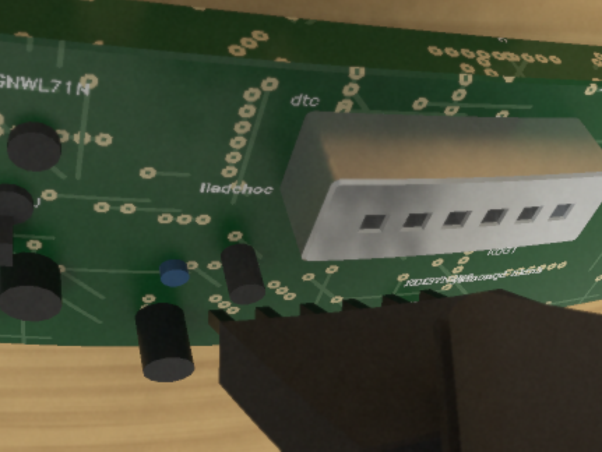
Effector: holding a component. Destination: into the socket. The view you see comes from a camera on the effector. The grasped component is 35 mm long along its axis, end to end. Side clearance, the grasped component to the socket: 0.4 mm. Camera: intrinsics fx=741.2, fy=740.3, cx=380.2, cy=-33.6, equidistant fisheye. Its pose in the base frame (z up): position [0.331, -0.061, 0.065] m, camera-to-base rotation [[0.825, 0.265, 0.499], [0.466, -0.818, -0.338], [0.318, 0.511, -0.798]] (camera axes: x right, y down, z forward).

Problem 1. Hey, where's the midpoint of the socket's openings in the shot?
[475, 218]

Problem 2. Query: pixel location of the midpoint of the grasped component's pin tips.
[327, 307]

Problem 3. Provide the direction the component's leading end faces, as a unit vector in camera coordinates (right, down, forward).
[-0.52, 0.10, 0.85]

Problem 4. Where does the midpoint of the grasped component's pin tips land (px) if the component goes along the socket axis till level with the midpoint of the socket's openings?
[318, 282]

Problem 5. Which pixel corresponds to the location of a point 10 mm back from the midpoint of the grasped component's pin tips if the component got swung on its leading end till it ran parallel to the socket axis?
[355, 385]

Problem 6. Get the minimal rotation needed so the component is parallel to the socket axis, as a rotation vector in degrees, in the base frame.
[38, 1, 0]

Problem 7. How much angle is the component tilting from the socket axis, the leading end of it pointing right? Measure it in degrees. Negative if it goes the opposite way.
-24

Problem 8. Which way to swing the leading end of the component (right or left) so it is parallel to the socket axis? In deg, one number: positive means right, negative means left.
24

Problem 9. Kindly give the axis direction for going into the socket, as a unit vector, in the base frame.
[0.00, 0.00, -1.00]

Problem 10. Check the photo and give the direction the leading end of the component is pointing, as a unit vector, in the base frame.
[0.02, -0.61, -0.79]

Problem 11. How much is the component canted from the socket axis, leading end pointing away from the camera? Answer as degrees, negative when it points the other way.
30

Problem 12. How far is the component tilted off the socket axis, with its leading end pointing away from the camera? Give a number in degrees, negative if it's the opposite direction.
30

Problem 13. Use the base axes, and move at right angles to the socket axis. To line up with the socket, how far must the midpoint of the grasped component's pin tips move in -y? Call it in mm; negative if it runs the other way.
-13

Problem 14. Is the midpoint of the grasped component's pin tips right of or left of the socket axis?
left

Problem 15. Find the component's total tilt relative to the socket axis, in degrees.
38
